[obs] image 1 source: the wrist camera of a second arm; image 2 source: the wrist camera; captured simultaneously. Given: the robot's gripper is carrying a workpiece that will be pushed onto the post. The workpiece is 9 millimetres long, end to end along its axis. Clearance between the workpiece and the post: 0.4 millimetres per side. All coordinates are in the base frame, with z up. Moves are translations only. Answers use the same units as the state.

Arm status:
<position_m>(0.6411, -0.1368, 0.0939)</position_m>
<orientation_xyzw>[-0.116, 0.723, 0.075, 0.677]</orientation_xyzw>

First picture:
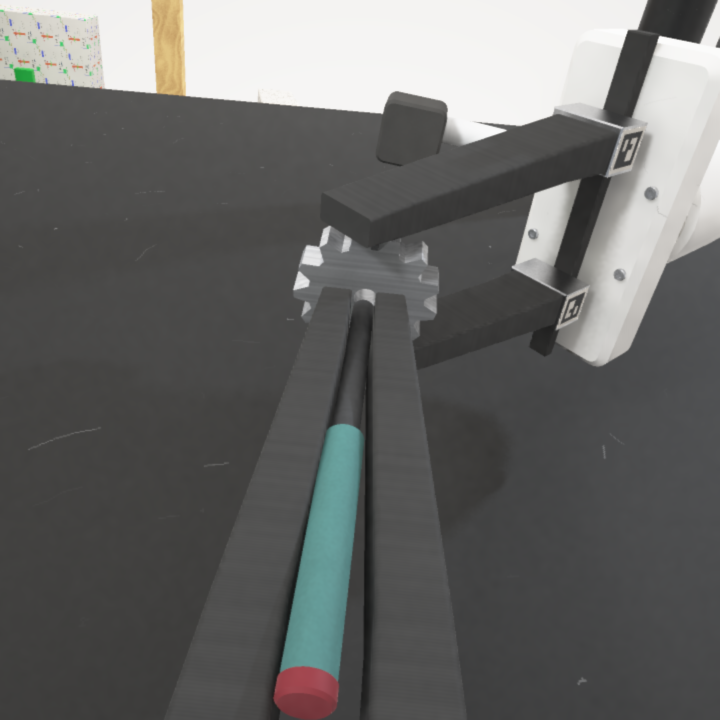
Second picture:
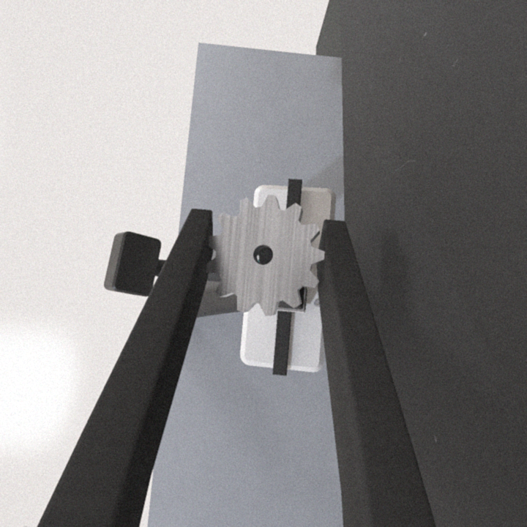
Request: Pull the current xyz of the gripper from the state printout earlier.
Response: (0.6411, -0.1368, 0.0939)
